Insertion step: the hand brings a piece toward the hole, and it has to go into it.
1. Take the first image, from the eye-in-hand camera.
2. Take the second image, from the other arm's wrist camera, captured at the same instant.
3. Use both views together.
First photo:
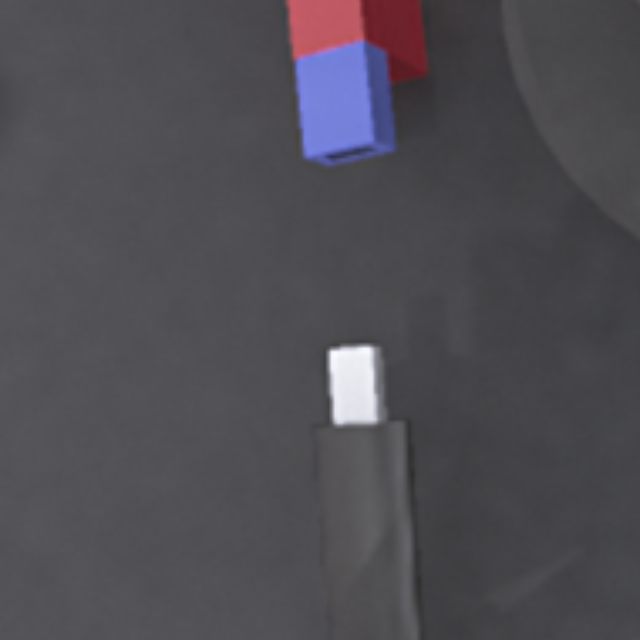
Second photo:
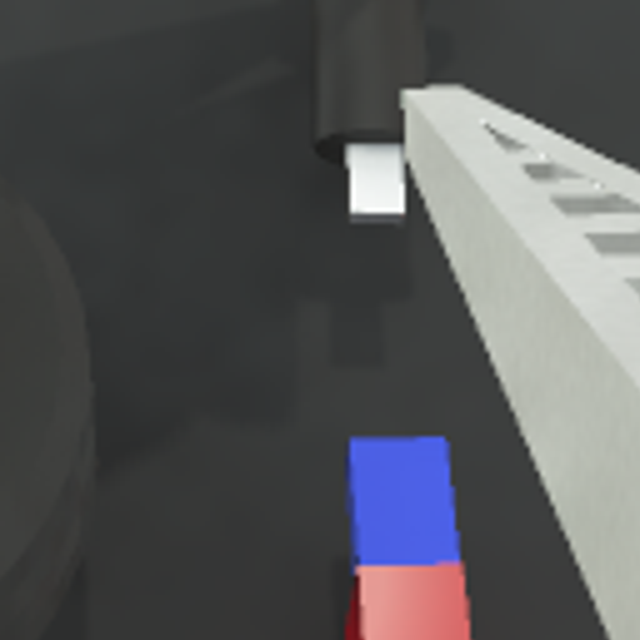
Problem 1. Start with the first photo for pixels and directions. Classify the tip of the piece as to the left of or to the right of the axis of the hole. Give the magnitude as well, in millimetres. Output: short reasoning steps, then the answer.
Tip at (354, 348), hole at (350, 153)
Gap along the axis ≈ 24.1 mm
Pushed straight in, it lands at (334, 147)
Its miss has a component of 15.2 px left
Scale that way ≈ 8.57 px/mm
Offset = 15.2 / 8.57 = 1.8 mm
=> Left, 1.8 mm
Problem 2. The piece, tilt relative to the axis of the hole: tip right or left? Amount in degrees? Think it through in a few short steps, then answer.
Tip at (354, 348)
30 mm back along its center line: (373, 603)
If it were straight, that would be at (381, 604)
The difference has a component of 8.1 px left
At about 8.49 px/mm, that's 8.1 / 8.49 = 1.0 mm
Its rear end leans asin(1.0 / 30) = 2° that way, so its tip points right
=> Right, 2°
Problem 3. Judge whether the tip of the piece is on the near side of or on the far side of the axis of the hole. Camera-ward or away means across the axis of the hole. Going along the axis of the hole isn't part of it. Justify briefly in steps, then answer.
The first photo: tip at (354, 348), hole at (350, 153)
The second photo: tip at (376, 218), hole at (394, 451)
Let g be the gap along the axis, d the offset away from the first photo's camera, and s the offset to the right in the first photo
s ≈ -1.8 mm
In the first photo it looks 22.5 mm out along the axis: 0.97 g + 0.25 d = 22.5
In the second photo it looks 23.5 mm out along the axis: 0.9 g - 0.4 d - 0.15 s = 23.5
Solving: g = 24.2 mm, d = -3.7 mm
=> Near side
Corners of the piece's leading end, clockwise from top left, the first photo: (329, 350), (371, 346), (380, 346), (338, 350)
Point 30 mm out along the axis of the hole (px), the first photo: (375, 398)
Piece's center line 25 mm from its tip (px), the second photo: (368, 27)
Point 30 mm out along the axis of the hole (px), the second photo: (369, 191)
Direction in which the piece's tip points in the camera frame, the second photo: [-0.03, 0.80, -0.60]
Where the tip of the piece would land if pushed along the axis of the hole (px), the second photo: (397, 433)
